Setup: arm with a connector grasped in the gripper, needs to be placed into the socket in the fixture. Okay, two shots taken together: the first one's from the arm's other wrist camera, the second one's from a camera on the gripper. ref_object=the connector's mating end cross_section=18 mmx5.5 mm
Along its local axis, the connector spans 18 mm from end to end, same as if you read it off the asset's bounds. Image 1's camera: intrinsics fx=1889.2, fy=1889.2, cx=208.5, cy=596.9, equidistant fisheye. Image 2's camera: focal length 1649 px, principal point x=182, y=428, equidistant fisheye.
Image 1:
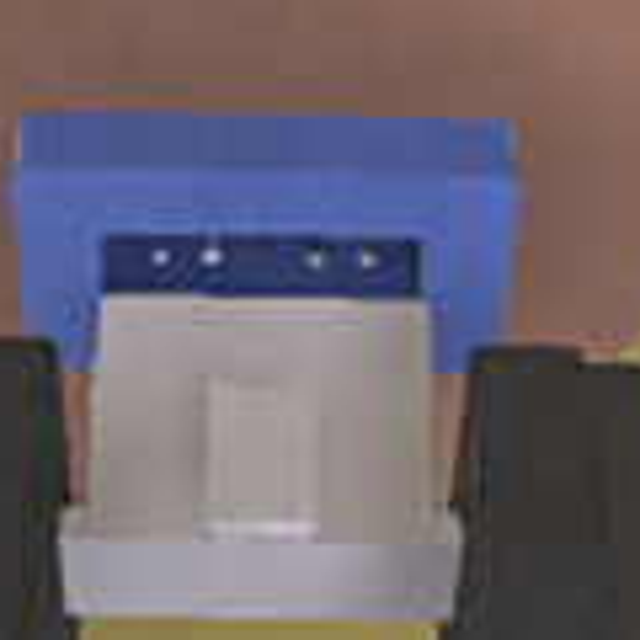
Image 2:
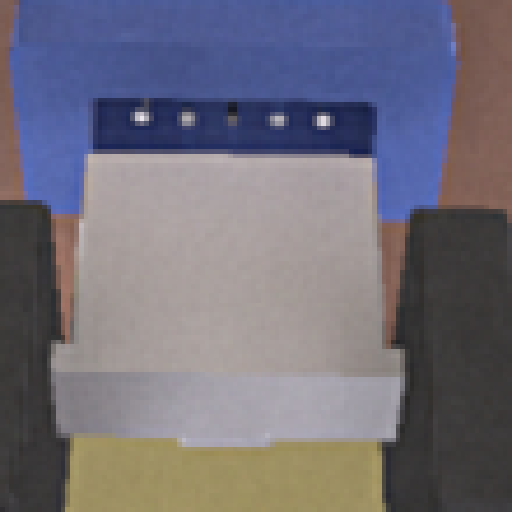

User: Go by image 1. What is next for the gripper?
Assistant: It's lined up and straight, so push it straight in.

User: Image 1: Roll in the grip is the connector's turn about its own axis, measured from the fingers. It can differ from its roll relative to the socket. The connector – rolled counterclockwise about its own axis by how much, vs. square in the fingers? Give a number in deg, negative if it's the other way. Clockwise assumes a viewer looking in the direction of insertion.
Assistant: 0
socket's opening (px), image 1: x=263, y=275
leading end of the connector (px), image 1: x=264, y=330
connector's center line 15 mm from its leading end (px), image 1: x=260, y=537
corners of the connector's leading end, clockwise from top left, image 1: x=100, y=292, x=429, y=298, x=421, y=368, x=105, y=363
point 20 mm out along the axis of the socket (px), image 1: x=259, y=543
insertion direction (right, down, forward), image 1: [0.03, -0.79, 0.62]
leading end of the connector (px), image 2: x=230, y=182
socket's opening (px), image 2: x=232, y=134
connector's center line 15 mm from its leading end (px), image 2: x=227, y=367
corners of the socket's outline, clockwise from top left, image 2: x=86, y=98, x=379, y=103, x=372, y=171, x=91, y=167
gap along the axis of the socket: 4.5 mm
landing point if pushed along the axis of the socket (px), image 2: x=230, y=134
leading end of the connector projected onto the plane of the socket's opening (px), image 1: x=265, y=276
